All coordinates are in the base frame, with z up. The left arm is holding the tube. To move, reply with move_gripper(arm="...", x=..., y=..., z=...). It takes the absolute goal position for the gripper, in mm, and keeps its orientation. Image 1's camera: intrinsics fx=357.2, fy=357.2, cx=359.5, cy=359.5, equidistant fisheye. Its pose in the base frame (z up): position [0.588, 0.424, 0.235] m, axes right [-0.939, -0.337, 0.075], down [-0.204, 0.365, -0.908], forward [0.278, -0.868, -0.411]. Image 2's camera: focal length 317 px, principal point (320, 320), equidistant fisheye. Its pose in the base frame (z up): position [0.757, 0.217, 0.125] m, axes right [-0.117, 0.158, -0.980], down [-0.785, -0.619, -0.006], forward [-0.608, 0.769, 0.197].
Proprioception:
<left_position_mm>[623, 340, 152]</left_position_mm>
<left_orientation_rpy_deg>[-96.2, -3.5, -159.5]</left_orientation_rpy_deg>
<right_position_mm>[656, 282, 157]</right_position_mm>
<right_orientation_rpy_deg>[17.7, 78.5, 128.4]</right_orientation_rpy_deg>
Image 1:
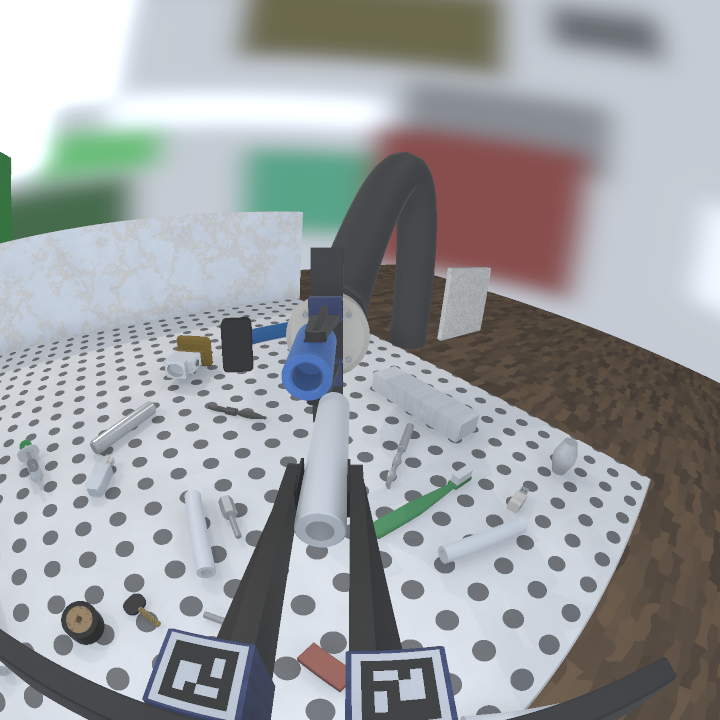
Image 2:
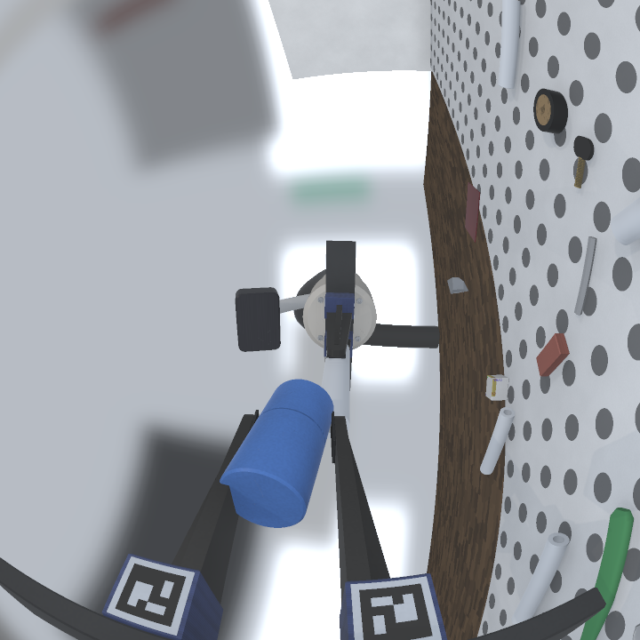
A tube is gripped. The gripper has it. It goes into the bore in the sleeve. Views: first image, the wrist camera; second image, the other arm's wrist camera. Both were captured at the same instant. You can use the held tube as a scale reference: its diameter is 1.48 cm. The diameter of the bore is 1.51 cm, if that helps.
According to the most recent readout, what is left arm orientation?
[-96.2, -3.5, -159.5]

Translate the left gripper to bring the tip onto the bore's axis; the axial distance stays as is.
move_gripper(arm="left", x=636, y=345, z=162)
